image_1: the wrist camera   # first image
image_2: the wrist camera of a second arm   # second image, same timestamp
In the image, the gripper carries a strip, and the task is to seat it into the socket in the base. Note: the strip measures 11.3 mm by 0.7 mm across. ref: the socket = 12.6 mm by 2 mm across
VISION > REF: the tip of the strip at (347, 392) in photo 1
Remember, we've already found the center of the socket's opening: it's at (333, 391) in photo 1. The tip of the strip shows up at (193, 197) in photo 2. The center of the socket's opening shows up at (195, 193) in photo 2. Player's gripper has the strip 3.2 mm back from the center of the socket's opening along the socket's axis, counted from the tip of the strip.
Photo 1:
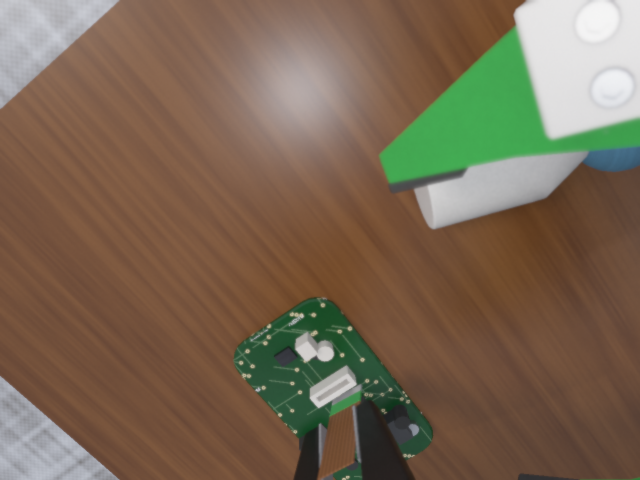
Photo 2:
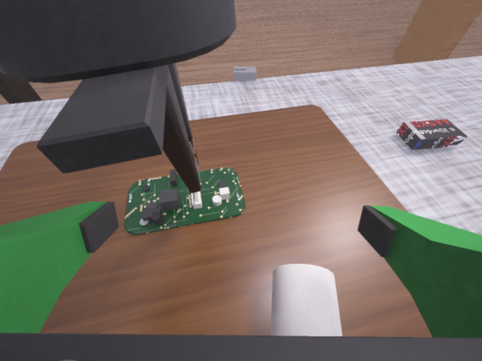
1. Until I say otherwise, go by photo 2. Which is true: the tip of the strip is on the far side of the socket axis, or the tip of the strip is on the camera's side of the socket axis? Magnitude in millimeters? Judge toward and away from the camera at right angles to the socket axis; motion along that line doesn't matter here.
5 mm to the camera's side

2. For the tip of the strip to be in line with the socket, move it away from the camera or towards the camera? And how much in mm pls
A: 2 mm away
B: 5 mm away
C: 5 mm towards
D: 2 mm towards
B

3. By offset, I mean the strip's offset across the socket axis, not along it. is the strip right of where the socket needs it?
no

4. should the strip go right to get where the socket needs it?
yes

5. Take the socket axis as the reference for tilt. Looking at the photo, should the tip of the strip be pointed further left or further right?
It should be pointed further right.

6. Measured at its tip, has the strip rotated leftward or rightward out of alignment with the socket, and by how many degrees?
Leftward, 9.9°

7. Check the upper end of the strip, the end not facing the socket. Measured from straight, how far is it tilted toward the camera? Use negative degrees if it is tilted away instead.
-3.0°

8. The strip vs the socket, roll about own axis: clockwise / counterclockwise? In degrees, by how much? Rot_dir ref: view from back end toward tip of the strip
1.0 degrees clockwise
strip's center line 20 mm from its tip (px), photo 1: (342, 427)
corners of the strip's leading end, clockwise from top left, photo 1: (332, 399), (361, 383), (362, 385), (334, 400)
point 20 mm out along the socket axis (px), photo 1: (336, 430)
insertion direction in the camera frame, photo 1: [-0.02, -0.32, 0.95]
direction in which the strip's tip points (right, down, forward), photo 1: [0.13, -0.23, 0.96]
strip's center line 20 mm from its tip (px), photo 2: (193, 173)
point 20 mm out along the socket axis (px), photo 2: (190, 173)
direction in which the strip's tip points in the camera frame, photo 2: [-0.16, 0.70, 0.70]
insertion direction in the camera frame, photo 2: [-0.01, 0.63, 0.78]
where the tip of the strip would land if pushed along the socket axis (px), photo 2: (194, 200)
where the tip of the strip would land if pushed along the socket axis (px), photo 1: (346, 386)
